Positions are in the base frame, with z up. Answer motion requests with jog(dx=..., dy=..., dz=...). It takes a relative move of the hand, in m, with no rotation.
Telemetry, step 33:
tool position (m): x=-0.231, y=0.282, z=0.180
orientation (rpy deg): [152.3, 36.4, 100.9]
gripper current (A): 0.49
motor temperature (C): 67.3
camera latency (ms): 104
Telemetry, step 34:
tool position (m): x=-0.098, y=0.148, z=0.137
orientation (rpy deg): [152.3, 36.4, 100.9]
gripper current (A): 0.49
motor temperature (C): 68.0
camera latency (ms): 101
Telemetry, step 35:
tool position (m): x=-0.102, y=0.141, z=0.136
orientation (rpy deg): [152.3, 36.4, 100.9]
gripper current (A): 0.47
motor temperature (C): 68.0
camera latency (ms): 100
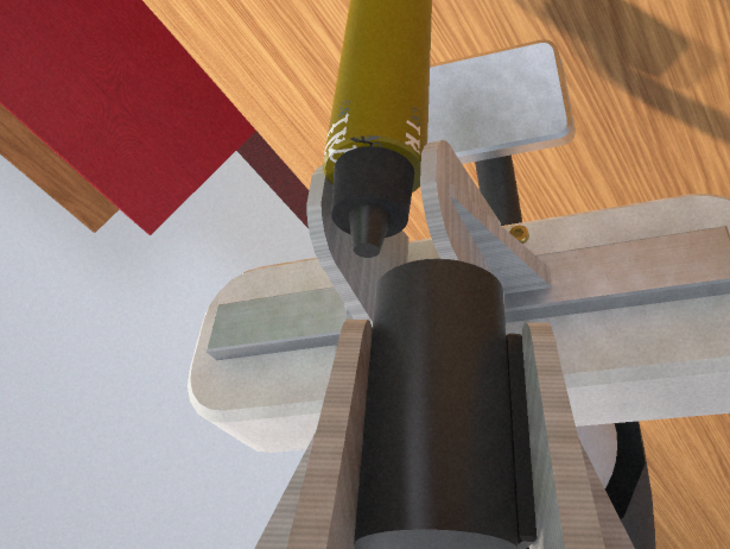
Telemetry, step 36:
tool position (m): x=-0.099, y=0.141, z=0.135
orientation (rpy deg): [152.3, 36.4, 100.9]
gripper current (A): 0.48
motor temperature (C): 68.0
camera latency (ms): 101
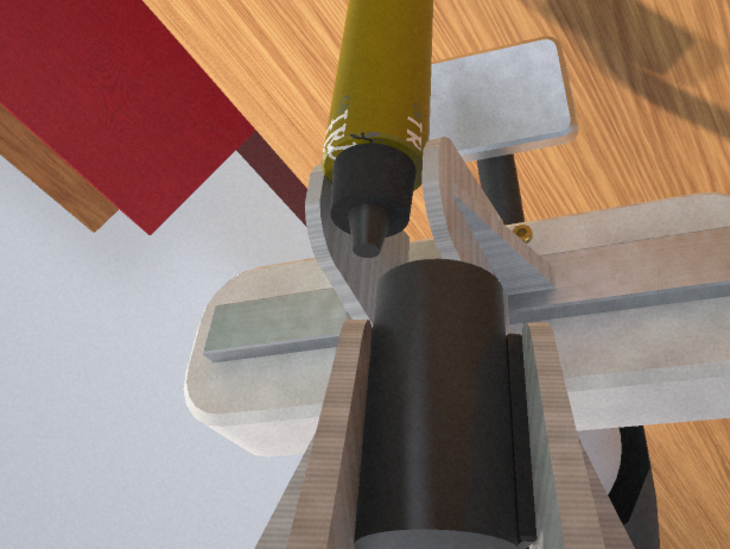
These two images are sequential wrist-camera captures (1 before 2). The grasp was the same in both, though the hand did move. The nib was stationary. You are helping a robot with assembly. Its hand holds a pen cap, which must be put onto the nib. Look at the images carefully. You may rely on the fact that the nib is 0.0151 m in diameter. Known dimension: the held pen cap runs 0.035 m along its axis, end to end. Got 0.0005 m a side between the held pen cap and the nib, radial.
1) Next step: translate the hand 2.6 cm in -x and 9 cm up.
jog(dx=-0.026, dy=0.000, dz=0.090)
